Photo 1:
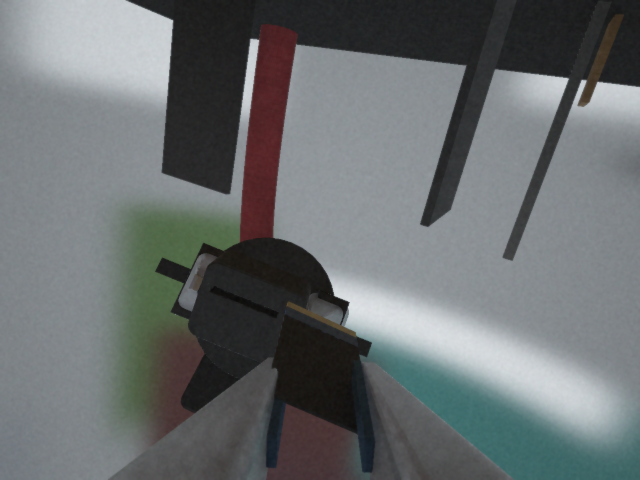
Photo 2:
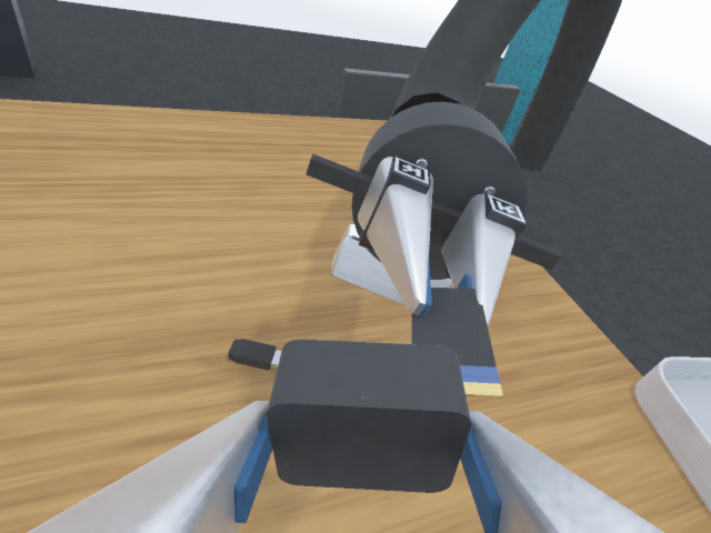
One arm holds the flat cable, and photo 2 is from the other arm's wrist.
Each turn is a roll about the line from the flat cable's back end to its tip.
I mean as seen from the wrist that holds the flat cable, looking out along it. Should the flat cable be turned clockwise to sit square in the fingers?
no

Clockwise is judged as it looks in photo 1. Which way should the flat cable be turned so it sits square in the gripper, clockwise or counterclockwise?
counterclockwise

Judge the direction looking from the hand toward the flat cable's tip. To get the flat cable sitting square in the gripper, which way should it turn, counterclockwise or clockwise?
counterclockwise
